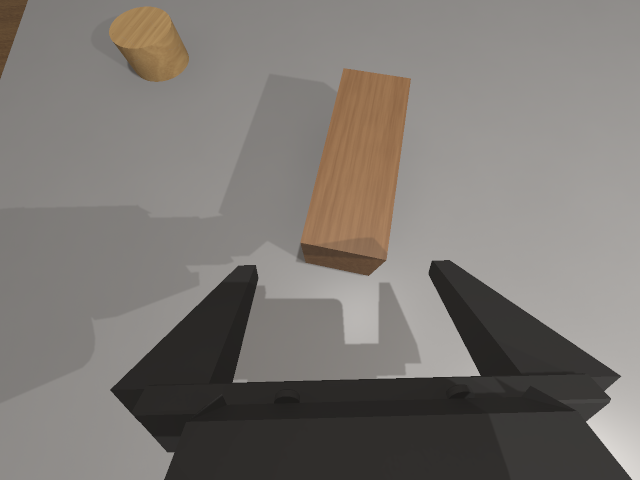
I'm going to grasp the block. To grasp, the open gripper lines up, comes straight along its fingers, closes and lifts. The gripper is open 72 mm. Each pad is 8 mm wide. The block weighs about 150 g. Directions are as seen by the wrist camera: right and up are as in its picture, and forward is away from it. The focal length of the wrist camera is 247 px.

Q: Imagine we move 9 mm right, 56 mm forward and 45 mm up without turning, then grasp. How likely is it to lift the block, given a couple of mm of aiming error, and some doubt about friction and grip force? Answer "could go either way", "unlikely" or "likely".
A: likely
